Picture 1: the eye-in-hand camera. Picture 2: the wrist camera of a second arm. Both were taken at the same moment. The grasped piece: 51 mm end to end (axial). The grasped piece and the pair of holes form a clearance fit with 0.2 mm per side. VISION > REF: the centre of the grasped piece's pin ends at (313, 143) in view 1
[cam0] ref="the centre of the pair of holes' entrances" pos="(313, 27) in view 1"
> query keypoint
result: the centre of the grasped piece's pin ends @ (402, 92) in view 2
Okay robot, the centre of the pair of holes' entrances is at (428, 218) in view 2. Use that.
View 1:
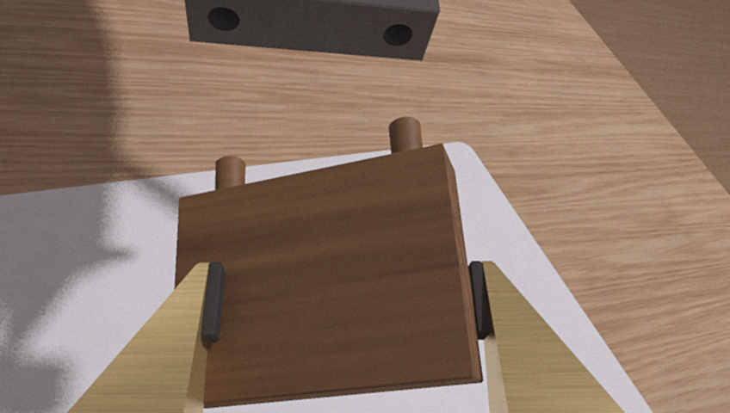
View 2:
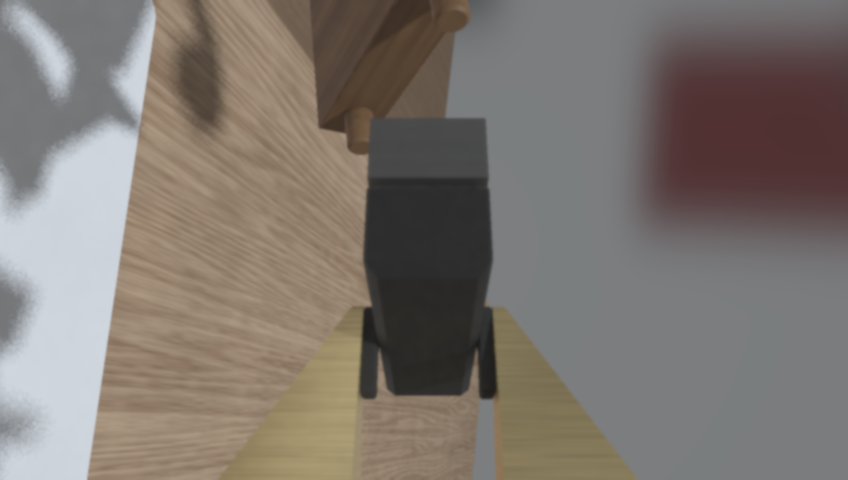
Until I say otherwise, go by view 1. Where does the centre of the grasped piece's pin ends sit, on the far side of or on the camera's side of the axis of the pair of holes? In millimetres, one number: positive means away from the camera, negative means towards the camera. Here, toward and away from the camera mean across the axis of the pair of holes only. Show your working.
View 1: leading end at (313, 143), pair of holes at (313, 27)
View 2: leading end at (402, 92), pair of holes at (428, 218)
Let g be the gap along the axis, d the offset away from view 1's camera, and s the offset to the right in view 1
s ≈ -0.1 mm
In view 1 it looks 23.1 mm out along the axis: 0.69 g + 0.72 d = 23.1
In view 2 it looks -5.0 mm across the axis (right is positive): -1.0 d + 0.09 s = -5.0
Solving: g = 28.3 mm, d = 5.0 mm
Answer: 5.0
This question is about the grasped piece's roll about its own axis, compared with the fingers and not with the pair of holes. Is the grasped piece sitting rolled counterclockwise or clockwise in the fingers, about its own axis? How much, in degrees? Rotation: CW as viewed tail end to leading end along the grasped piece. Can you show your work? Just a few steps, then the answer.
Across its leading end, its midline runs from (218, 164) to (419, 119)
Square in the fingers, that would run from (203, 148) to (421, 138)
So it's rolled about 20° counterclockwise
Answer: 20° counterclockwise
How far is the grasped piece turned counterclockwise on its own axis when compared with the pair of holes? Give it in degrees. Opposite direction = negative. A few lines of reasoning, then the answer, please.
Across its leading end, its midline runs from (218, 164) to (419, 119)
Matched to the pair of holes, that would run from (201, 140) to (418, 145)
So it's rolled about 28° counterclockwise
Answer: 28
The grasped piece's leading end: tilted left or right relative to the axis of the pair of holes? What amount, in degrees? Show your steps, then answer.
Leading end at (313, 143)
50 mm back along its center line: (323, 391)
If it were straight, that would be at (316, 386)
The difference has a component of 7.5 px right
At about 5.79 px/mm, that's 7.5 / 5.79 = 1.3 mm
Its tail end leans asin(1.3 / 50) = 1° that way, so its leading end points left
Answer: 1° left
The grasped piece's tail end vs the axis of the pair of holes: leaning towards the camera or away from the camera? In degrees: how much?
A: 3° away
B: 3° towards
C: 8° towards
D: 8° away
D
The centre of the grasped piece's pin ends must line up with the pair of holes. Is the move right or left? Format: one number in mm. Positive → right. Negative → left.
0.1
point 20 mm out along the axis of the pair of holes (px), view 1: (313, 96)
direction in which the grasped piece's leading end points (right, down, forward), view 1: [-0.07, -0.93, 0.36]
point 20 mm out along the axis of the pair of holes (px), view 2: (428, 127)
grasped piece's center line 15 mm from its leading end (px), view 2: (394, 34)
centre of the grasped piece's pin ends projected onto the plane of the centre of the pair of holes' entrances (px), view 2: (399, 217)
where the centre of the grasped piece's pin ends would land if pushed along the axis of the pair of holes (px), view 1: (312, 43)
